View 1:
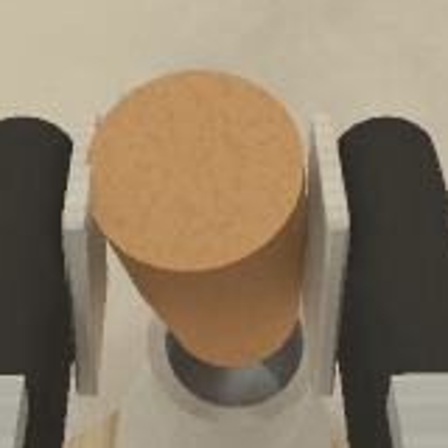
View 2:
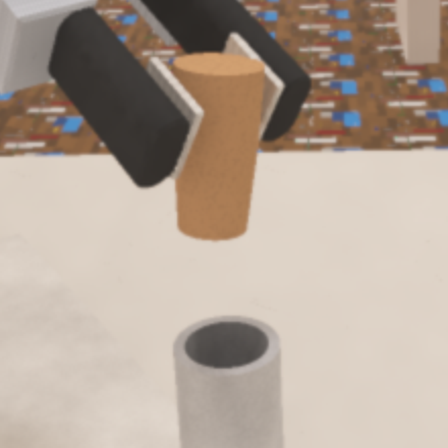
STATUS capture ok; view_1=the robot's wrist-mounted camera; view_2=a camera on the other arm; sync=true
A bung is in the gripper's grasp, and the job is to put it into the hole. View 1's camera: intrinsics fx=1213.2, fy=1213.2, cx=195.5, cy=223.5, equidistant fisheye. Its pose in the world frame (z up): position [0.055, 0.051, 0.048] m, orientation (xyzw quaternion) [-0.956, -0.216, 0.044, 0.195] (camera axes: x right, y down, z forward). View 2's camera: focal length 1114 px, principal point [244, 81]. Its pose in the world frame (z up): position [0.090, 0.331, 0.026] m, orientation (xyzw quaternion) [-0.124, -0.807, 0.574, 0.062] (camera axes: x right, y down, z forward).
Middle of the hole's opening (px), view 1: [234, 340]
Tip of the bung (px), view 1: [233, 303]
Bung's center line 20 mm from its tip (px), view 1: [215, 244]
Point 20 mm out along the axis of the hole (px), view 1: [239, 295]
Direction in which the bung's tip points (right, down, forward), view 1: [0.12, 0.38, 0.92]
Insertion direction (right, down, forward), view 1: [0.00, 0.39, 0.92]
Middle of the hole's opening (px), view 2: [226, 344]
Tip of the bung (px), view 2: [212, 227]
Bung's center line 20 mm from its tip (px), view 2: [215, 147]
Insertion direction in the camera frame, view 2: [0.04, 0.94, 0.33]
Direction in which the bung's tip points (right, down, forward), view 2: [-0.05, 0.97, 0.25]
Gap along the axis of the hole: 29.7 mm
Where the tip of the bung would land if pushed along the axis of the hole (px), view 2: [218, 335]
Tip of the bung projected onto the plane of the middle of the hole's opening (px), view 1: [227, 369]

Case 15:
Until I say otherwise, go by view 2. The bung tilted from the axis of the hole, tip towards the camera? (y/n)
Yes

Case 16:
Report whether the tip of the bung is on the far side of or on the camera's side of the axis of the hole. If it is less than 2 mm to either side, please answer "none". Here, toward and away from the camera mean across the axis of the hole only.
Far side

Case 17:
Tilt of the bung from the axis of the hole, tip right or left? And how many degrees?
5 degrees left

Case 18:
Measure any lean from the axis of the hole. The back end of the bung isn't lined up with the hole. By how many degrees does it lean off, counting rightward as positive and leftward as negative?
+5°

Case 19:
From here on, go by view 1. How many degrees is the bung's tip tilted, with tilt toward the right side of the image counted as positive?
7°

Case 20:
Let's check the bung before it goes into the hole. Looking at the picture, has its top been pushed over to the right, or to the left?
Left

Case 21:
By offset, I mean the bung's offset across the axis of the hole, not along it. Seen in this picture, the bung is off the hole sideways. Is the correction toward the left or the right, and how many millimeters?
Toward the right, 0.7 mm

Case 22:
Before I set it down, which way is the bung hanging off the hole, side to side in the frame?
Left

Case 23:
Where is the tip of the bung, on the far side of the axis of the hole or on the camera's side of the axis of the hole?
Camera's side
